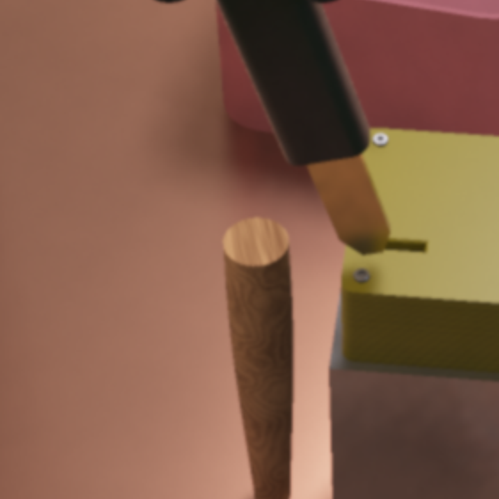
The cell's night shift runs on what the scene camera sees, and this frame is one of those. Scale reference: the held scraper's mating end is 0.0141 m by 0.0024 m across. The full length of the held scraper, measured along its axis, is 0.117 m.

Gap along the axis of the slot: 3 mm
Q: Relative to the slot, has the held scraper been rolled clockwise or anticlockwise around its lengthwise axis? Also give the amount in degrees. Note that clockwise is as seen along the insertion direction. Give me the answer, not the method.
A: Anticlockwise, 4°
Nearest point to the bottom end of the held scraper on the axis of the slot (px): [397, 236]
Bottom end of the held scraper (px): [373, 252]
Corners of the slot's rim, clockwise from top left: [370, 238], [426, 242], [425, 251], [369, 247]
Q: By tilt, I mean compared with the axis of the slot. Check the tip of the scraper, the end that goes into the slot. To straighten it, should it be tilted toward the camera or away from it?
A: Toward the camera
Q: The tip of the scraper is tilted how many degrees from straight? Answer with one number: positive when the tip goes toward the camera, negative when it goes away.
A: -2°
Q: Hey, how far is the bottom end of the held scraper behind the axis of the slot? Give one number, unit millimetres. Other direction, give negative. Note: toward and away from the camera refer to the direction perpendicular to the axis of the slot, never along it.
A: -6
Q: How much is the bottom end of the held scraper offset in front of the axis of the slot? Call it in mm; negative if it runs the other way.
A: 6
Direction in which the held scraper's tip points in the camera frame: [0.26, 0.67, 0.69]
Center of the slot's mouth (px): [397, 244]
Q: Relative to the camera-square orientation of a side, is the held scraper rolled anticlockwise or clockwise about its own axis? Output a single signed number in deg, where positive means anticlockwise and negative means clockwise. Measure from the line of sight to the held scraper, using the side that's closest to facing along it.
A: -19
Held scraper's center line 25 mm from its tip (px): [347, 191]
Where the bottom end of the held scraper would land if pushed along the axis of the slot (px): [373, 261]
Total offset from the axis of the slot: 9 mm
